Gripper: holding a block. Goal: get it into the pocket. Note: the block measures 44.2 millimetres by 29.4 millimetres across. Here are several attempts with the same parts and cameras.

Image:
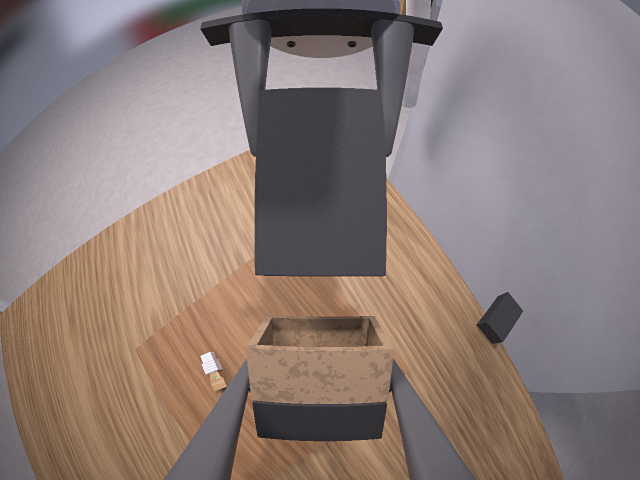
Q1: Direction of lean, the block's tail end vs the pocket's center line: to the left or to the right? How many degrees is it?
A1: 0°
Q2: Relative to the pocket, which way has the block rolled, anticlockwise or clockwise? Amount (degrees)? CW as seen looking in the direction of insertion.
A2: 0°
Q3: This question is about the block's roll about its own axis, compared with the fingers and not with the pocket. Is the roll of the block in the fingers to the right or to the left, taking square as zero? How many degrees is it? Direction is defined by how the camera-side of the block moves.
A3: 0°
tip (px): (320, 269)

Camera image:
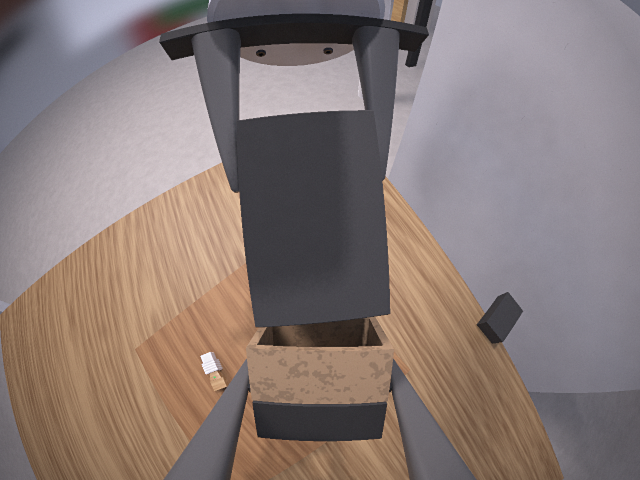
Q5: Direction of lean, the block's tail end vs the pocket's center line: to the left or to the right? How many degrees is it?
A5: left, 5°
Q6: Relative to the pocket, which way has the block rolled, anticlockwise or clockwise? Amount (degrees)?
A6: anticlockwise, 3°
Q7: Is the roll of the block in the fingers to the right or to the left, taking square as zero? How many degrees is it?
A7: left, 5°
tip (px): (321, 308)

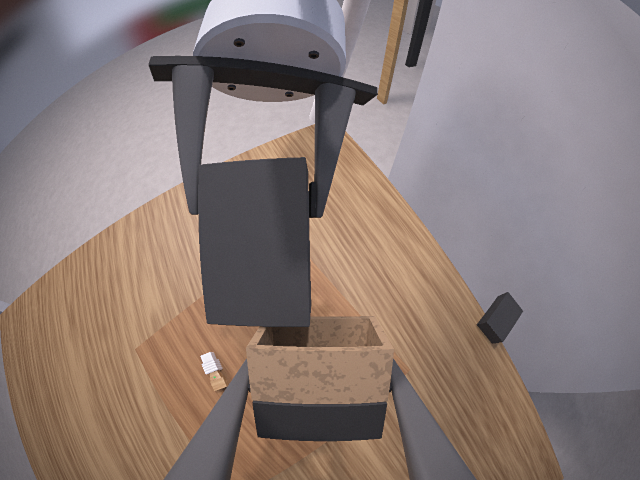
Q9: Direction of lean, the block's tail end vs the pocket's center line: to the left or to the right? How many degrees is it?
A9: left, 1°
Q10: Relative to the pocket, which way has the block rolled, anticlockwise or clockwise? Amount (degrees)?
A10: anticlockwise, 1°
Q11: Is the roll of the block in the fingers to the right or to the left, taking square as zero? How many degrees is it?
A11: left, 21°
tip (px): (262, 315)

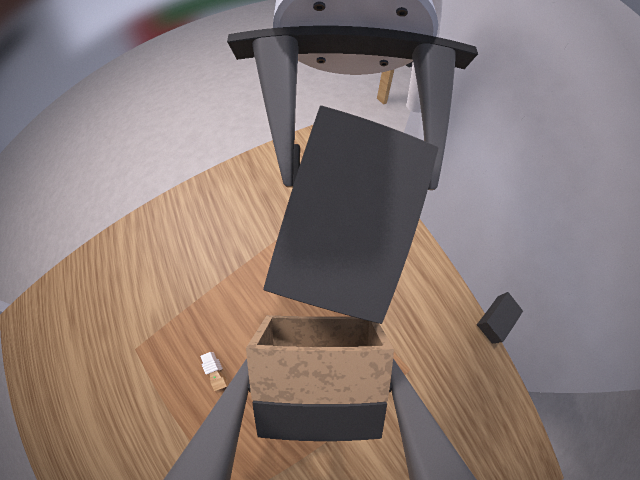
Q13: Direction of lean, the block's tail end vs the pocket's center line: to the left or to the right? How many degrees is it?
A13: right, 17°
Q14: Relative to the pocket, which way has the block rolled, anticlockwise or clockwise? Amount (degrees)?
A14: anticlockwise, 1°
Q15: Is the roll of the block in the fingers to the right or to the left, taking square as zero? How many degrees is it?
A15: right, 1°
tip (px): (323, 296)

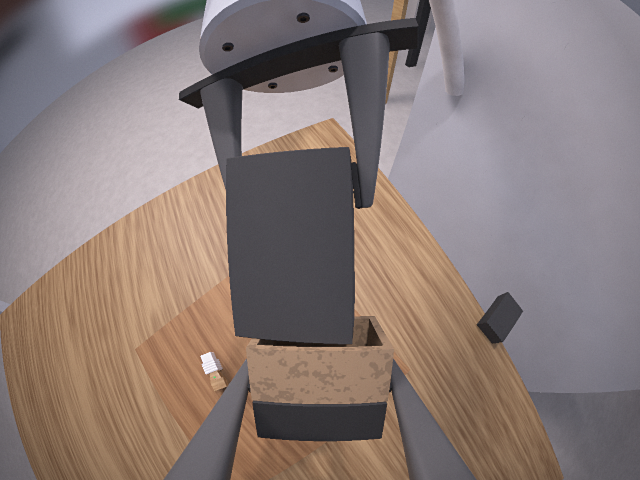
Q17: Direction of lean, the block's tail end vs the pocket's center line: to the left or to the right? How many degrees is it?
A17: left, 2°
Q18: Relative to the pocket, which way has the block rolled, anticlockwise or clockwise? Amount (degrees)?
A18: clockwise, 8°
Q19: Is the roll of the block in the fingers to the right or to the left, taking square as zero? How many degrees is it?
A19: right, 9°
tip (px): (299, 327)

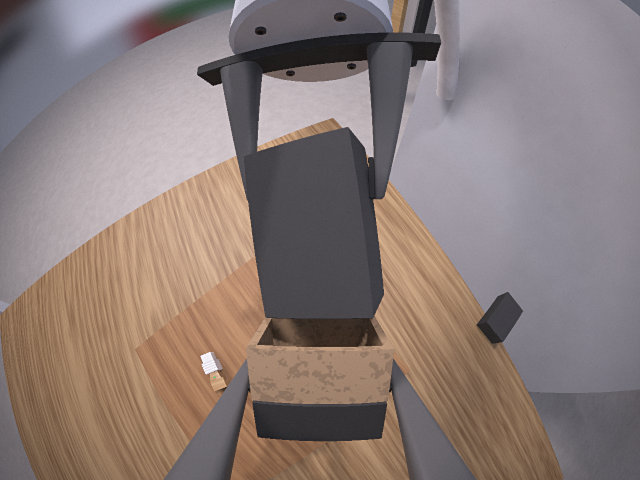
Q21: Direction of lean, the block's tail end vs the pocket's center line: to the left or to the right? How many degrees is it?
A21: left, 8°
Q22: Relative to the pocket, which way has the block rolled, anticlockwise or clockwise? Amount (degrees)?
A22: clockwise, 20°
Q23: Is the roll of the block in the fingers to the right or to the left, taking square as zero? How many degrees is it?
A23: left, 9°
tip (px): (327, 307)

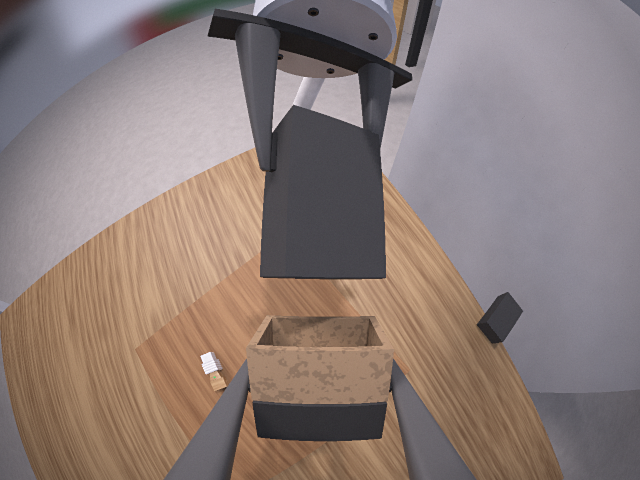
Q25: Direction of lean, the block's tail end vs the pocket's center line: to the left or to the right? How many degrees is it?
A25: 0°
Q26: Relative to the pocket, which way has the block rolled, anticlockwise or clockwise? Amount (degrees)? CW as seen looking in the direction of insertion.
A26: anticlockwise, 30°
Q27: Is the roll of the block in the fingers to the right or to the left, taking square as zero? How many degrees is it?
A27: right, 1°
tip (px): (321, 278)

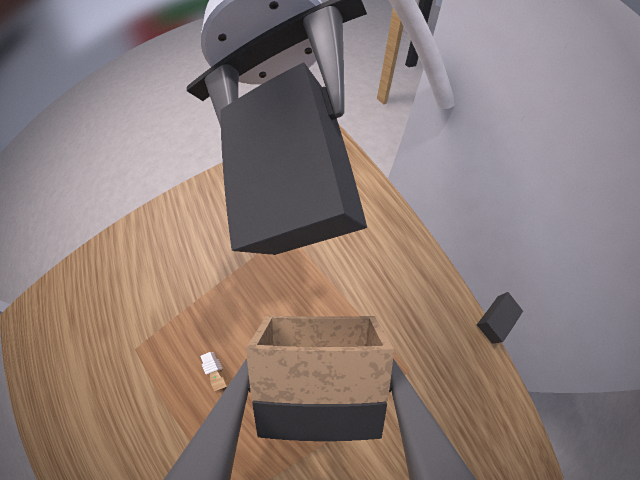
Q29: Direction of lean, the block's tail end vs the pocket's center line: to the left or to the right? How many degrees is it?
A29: left, 12°
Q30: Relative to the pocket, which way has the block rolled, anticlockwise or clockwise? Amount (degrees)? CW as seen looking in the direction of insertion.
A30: clockwise, 22°
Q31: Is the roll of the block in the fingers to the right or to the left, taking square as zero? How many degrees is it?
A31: 0°
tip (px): (302, 239)
